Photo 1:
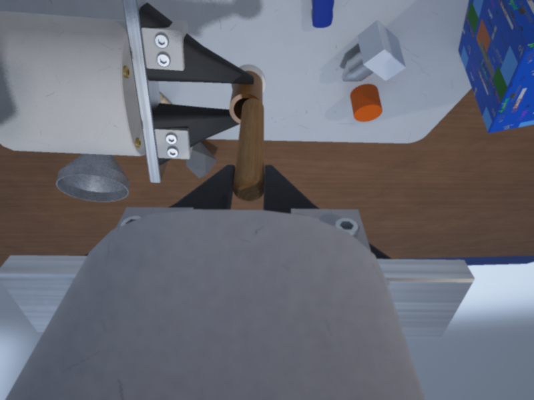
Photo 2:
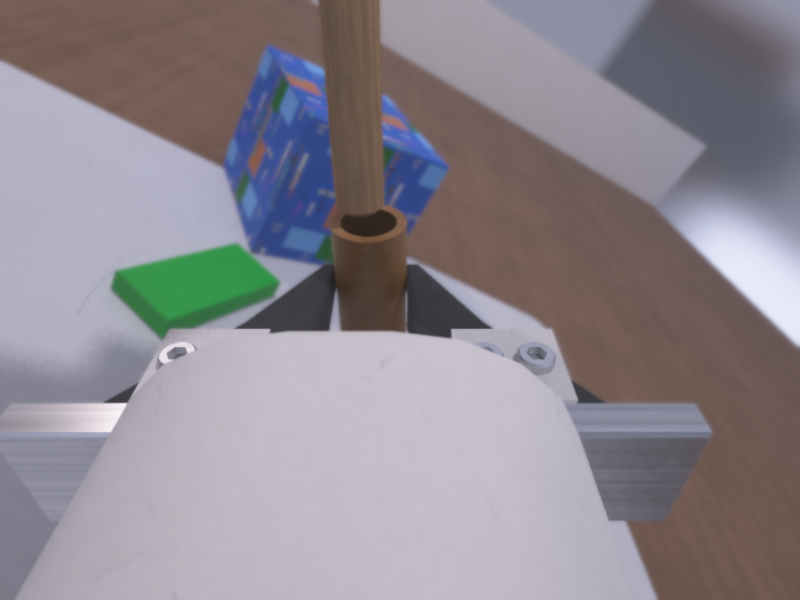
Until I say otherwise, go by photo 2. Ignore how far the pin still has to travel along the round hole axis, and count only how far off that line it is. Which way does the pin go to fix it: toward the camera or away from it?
Toward the camera, 3.5 mm.
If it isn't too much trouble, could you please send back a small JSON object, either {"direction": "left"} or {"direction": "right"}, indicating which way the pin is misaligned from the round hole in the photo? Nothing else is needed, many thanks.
{"direction": "left"}
